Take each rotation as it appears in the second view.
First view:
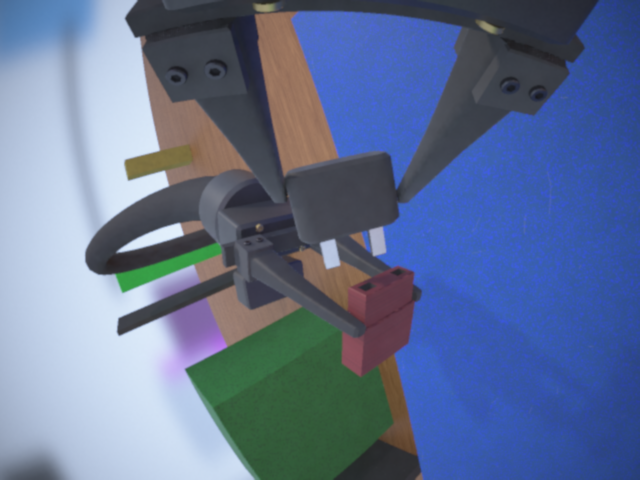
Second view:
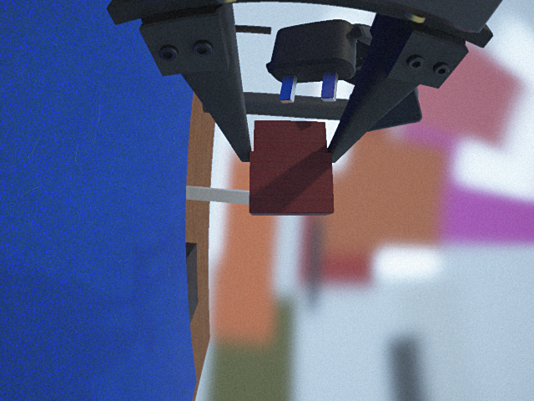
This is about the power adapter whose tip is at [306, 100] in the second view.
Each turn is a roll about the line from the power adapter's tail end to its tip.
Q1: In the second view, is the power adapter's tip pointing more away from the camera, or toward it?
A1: toward
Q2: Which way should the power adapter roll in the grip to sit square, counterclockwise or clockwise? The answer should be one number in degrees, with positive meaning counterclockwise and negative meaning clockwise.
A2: 9
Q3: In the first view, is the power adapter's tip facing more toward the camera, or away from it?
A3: away
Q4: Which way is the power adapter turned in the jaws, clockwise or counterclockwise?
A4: clockwise
